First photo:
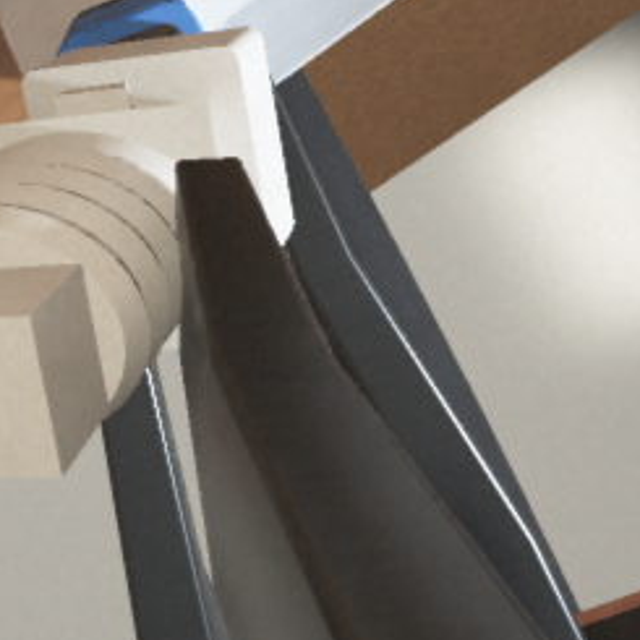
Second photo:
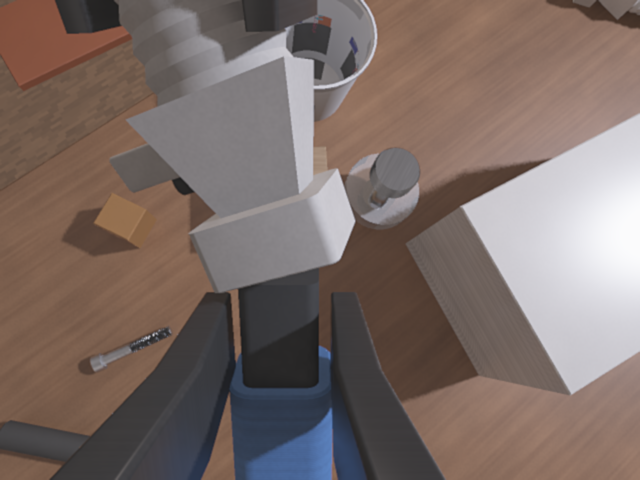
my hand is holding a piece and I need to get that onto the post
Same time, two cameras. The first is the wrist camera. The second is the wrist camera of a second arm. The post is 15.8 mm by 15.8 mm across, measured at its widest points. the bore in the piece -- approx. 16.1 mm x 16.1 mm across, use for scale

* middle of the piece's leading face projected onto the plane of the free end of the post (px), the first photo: (173, 134)
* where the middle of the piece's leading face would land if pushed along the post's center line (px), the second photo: (290, 276)
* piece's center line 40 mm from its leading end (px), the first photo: (47, 264)
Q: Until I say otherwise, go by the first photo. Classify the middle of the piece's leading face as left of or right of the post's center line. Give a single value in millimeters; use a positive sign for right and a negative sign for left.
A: 3
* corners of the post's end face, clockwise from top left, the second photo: (247, 257), (319, 257), (318, 285), (235, 285)
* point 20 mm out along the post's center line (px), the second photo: (277, 172)
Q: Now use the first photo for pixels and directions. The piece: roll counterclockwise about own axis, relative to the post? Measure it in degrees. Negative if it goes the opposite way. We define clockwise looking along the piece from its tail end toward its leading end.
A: -11
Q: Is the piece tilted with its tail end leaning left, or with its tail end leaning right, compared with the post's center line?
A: left
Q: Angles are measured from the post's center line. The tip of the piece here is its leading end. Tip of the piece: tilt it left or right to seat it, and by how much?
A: Left by 18°
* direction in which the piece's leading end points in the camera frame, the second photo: [0.33, 0.91, 0.26]
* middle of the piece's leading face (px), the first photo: (175, 141)
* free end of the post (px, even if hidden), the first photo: (145, 116)
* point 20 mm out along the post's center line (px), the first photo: (149, 145)
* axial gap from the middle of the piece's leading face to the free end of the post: 4 mm
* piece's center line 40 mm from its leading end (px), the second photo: (211, 47)
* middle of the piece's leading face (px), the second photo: (290, 254)
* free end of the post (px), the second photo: (280, 270)
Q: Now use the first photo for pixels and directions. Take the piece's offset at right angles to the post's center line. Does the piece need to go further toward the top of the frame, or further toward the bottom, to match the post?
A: Further toward the top
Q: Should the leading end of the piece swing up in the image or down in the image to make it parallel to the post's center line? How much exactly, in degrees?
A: down, 6°
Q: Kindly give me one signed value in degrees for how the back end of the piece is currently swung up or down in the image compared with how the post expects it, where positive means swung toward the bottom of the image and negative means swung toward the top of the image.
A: +6°
